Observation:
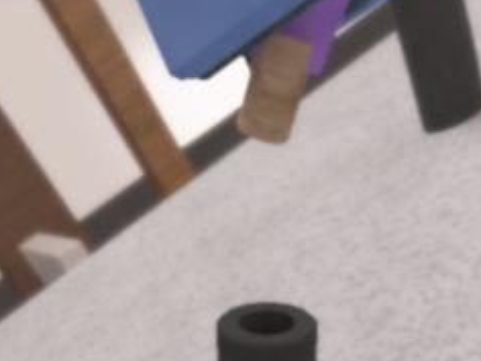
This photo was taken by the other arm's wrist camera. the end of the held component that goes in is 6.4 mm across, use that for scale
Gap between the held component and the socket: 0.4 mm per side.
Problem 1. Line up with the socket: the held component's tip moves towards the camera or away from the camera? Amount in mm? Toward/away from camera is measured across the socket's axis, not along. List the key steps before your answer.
Leading end at (262, 131), socket at (266, 321)
Gap along the axis ≈ 22.3 mm
Pushed straight in, it lands at (263, 307)
Its miss has a component of 14.2 px away from the camera
Scale that way ≈ 3.32 px/mm
Offset = 14.2 / 3.32 = 4.3 mm
Final answer: towards, 4.3 mm

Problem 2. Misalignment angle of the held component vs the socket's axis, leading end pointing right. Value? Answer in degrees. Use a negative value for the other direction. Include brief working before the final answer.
Leading end at (262, 131)
10 mm back along its center line: (287, 43)
If it were straight, that would be at (262, 37)
The difference has a component of 25.2 px right
At about 9.17 px/mm, that's 25.2 / 9.17 = 2.7 mm
Its rear end leans asin(2.7 / 10) = 16° that way, so its leading end points left
Final answer: -16

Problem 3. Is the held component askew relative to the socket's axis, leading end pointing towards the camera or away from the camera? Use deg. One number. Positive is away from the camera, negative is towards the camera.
8
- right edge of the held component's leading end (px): (288, 139)
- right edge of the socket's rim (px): (295, 321)
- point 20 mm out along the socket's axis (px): (266, 161)
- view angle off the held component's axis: 70°
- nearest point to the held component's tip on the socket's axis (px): (266, 140)
